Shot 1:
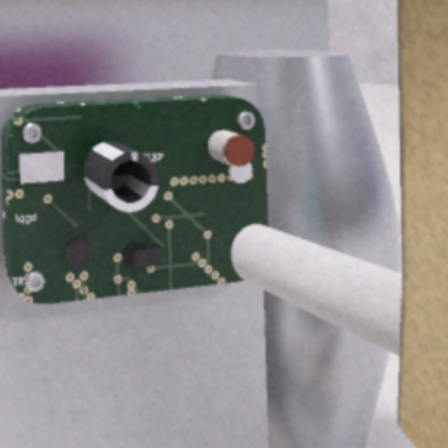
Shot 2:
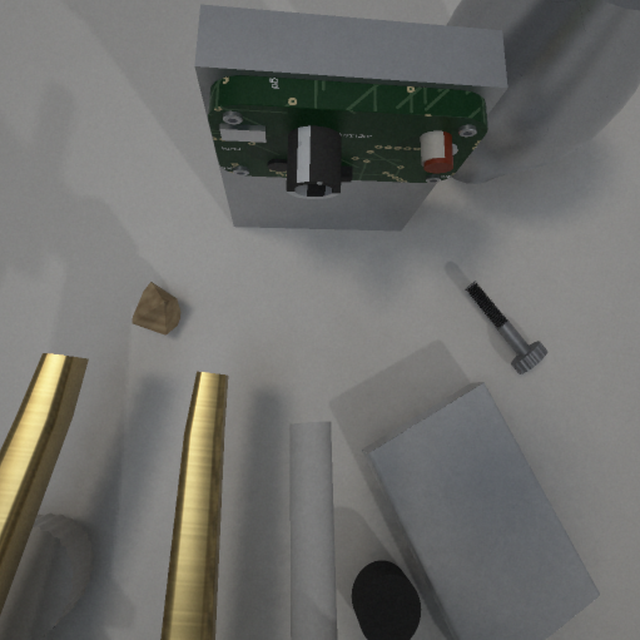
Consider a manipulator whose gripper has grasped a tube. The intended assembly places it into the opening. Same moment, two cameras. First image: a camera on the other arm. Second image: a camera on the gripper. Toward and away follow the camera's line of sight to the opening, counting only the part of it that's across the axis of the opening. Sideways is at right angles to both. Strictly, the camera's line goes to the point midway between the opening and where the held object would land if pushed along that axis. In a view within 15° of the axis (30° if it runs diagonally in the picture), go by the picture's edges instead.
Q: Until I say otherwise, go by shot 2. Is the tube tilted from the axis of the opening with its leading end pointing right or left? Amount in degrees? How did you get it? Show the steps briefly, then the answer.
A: Leading end at (310, 422)
30 mm back along its center line: (313, 601)
If it were straight, that would be at (306, 598)
The difference has a component of 6.6 px right
At about 5.56 px/mm, that's 6.6 / 5.56 = 1.2 mm
Its back end leans asin(1.2 / 30) = 2° that way, so its leading end points left
So: left, 2°
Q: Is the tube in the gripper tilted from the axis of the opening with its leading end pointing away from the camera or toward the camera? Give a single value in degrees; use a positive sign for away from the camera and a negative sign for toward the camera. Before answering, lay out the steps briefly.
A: If it were straight, the tube would be seen about 92° from end-on
It's seen about 88° from end-on
Its back end leans 92 - 88 = 4° toward the camera, so its leading end points away from the camera
So: 4
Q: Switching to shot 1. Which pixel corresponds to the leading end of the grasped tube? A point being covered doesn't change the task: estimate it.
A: (256, 253)
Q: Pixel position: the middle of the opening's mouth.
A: (130, 181)
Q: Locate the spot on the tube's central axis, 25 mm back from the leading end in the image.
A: (381, 306)
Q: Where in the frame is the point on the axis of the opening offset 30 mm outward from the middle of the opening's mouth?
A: (195, 219)
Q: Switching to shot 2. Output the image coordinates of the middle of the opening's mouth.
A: (313, 190)
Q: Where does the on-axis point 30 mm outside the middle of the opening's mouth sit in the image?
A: (310, 325)
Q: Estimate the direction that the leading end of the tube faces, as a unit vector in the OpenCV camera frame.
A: [-0.07, -0.92, 0.38]
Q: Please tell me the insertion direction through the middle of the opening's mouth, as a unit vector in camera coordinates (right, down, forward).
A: [-0.02, -0.94, 0.33]
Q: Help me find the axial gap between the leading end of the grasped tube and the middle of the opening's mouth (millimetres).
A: 49.0 mm
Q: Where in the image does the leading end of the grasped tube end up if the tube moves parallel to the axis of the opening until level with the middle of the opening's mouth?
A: (314, 190)
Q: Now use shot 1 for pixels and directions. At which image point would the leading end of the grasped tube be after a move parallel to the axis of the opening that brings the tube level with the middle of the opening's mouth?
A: (132, 181)
